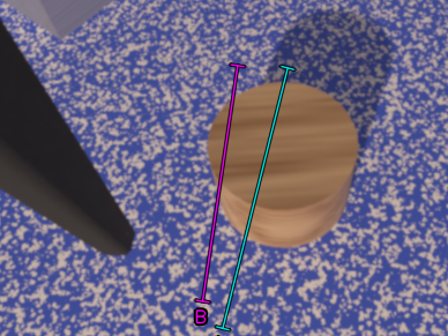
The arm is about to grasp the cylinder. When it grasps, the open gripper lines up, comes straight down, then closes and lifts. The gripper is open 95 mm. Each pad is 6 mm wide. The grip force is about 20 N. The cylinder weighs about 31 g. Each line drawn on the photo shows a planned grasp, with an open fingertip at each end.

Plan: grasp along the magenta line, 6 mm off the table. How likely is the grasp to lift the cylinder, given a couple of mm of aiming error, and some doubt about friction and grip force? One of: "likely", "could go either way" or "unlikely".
unlikely
